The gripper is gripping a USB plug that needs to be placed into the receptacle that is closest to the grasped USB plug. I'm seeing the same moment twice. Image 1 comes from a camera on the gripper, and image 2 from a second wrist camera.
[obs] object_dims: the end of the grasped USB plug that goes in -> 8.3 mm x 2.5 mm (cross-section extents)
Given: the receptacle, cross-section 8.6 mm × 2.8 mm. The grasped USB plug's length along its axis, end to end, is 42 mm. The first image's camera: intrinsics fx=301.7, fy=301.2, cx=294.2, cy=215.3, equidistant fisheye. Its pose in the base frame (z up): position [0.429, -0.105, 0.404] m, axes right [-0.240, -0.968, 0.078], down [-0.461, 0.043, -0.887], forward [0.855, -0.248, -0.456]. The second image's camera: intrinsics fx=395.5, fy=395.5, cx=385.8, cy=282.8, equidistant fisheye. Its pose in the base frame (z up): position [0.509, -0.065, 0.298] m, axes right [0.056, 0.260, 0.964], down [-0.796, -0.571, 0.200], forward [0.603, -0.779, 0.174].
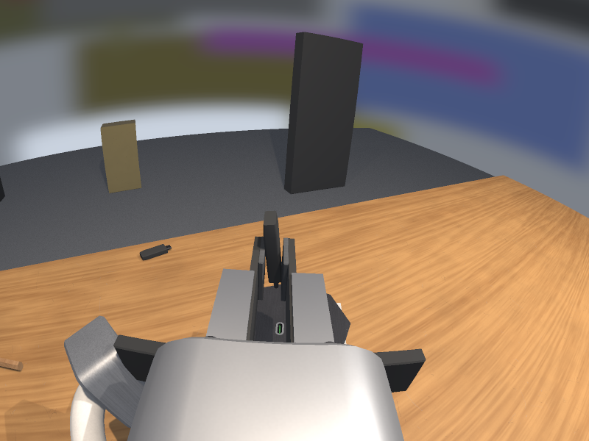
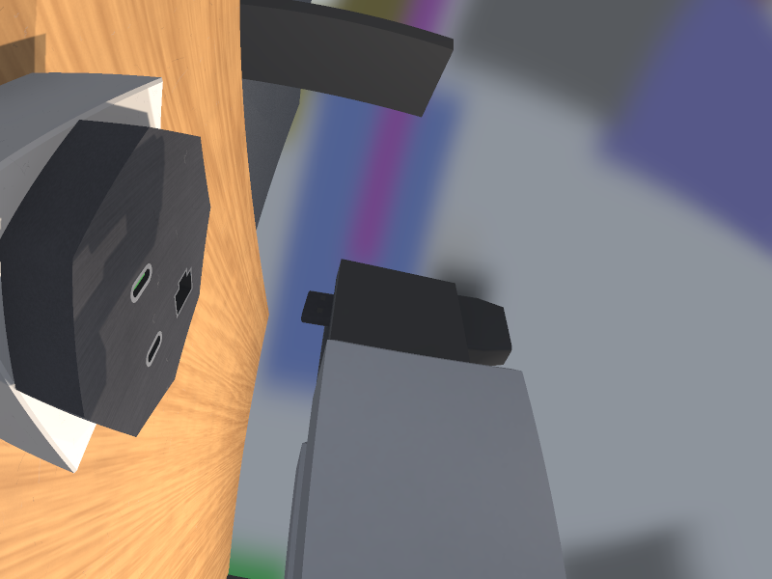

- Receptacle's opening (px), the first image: (279, 328)
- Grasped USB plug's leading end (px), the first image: (276, 283)
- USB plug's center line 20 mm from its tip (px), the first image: (273, 254)
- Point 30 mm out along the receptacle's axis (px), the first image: (282, 293)
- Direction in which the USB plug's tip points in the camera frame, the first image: [0.04, 0.86, 0.51]
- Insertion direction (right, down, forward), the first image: [-0.08, 0.89, 0.46]
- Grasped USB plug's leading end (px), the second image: (305, 305)
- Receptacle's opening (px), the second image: (141, 282)
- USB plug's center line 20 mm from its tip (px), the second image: (402, 321)
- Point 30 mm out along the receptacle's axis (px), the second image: (269, 311)
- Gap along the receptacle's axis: 37.1 mm
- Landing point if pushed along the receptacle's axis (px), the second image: (139, 269)
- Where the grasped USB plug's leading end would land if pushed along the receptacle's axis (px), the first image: (273, 328)
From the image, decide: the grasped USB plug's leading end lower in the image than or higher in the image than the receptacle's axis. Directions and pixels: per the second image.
Higher
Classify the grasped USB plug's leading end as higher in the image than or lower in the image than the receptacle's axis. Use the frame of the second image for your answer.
Higher
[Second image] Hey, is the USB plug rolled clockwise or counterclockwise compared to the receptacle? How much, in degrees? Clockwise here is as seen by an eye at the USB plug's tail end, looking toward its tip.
3° counterclockwise
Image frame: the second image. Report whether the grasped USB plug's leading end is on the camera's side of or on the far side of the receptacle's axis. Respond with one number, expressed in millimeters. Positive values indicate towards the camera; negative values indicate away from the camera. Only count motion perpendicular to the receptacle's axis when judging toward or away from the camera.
2.6
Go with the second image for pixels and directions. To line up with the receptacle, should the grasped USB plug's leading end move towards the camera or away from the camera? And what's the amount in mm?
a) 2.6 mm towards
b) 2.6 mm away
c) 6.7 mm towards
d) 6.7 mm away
b
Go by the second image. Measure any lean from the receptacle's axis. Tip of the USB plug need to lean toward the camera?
Yes
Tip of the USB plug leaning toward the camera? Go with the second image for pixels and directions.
No
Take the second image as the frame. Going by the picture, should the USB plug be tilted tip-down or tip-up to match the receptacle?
tip-up
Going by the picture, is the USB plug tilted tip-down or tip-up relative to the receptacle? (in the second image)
tip-down
